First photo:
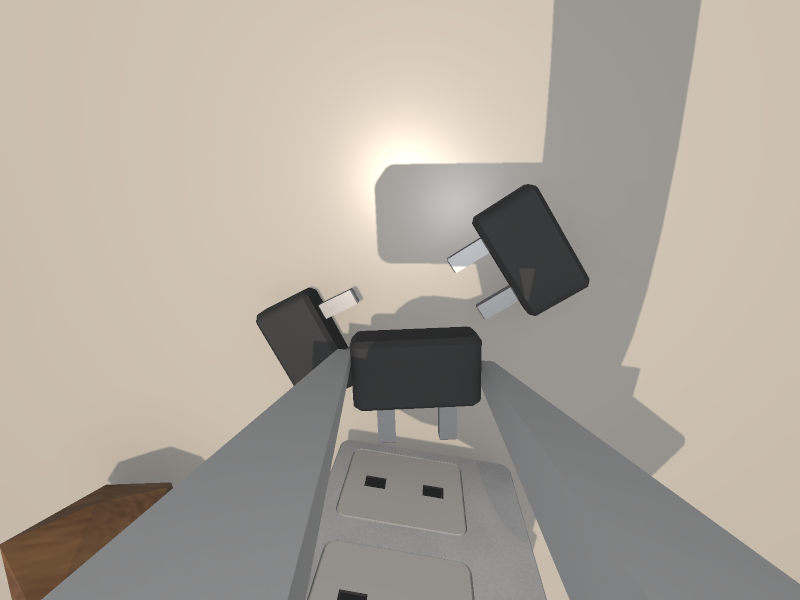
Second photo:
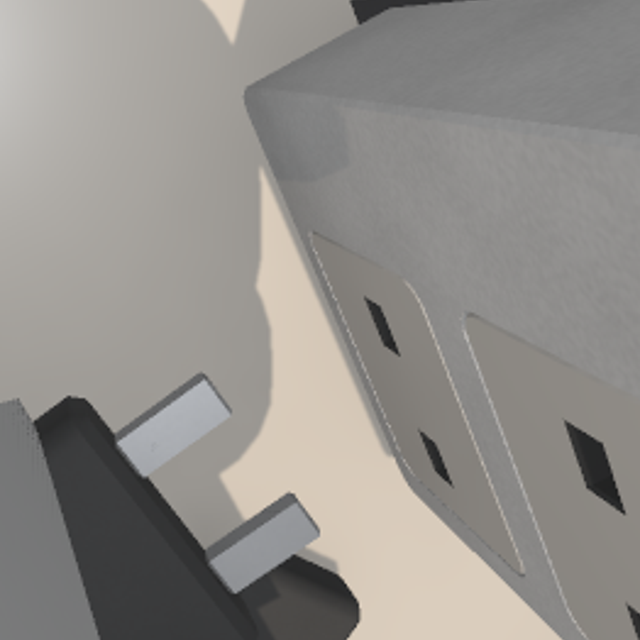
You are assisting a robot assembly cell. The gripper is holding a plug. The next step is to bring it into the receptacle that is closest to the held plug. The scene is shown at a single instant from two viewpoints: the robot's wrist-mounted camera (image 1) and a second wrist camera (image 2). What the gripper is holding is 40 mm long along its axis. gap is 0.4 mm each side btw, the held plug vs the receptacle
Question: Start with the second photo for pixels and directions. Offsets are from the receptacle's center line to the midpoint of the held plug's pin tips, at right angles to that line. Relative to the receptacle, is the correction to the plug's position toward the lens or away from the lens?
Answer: Away from the lens
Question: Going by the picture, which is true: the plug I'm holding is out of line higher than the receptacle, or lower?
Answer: higher
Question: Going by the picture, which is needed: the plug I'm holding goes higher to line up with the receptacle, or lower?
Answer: lower
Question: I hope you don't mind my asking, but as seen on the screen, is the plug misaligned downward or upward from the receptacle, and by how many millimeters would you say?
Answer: Upward, 2 mm
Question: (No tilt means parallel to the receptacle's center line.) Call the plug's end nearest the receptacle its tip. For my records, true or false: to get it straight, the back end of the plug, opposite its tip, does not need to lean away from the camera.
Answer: True
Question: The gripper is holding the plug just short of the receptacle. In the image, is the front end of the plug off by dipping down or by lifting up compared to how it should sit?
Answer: up
